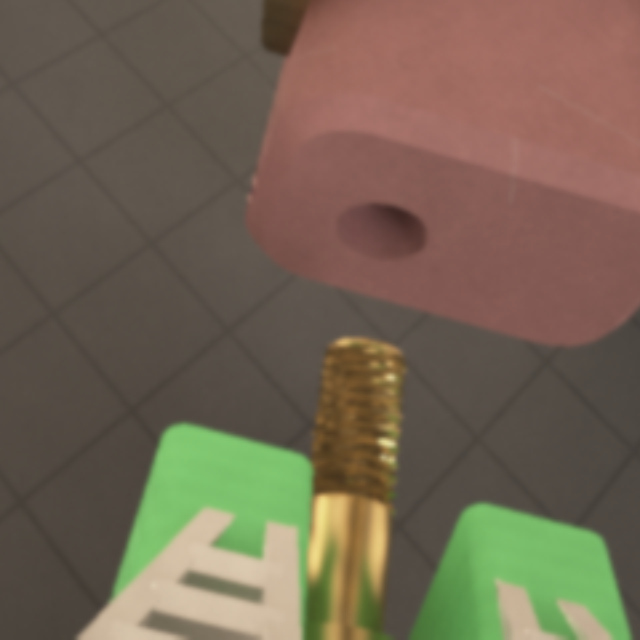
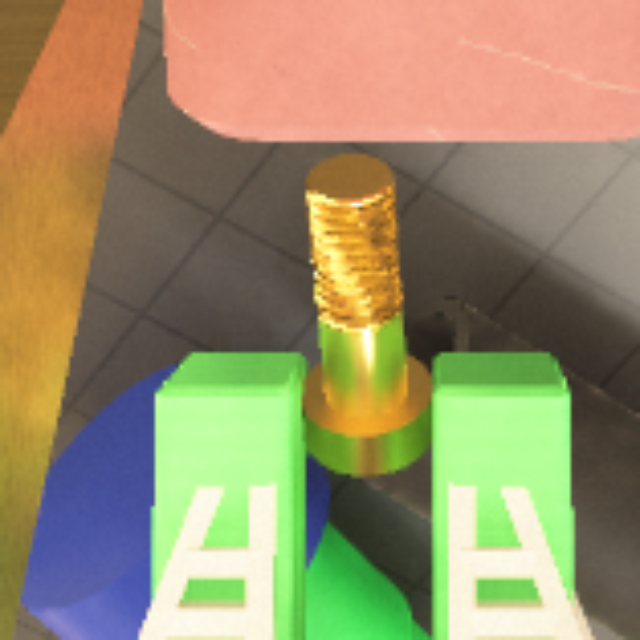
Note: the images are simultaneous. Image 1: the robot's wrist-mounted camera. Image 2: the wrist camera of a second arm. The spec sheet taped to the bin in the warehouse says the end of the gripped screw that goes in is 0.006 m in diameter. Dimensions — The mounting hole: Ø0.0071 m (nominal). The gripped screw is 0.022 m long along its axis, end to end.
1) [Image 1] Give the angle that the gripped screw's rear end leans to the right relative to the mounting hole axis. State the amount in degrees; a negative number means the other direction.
1.8
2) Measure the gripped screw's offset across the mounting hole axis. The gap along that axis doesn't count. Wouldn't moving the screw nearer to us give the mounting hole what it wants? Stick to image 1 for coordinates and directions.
Yes
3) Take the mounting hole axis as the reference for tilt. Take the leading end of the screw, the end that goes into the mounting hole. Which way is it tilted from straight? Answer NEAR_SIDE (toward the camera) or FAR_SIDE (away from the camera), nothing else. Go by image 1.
NEAR_SIDE
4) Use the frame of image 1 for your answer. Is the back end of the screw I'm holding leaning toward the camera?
No.
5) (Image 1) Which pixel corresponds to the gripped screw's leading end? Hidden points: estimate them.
[365, 355]
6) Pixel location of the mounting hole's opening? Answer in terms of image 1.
[381, 232]
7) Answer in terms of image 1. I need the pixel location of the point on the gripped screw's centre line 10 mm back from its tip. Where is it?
[349, 503]
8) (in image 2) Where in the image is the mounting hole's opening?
[338, 63]
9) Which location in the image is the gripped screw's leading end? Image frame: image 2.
[349, 176]
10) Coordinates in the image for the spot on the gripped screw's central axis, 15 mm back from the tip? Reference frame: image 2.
[363, 357]
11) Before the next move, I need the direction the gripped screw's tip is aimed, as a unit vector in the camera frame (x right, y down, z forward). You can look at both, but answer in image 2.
[-0.05, -0.91, -0.41]
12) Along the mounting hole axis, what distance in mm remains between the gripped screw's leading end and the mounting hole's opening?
9 mm
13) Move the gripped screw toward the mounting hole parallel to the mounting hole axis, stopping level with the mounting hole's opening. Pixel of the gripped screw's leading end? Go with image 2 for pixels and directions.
[347, 50]
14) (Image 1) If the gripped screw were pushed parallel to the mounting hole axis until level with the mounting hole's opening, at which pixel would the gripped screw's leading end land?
[380, 247]
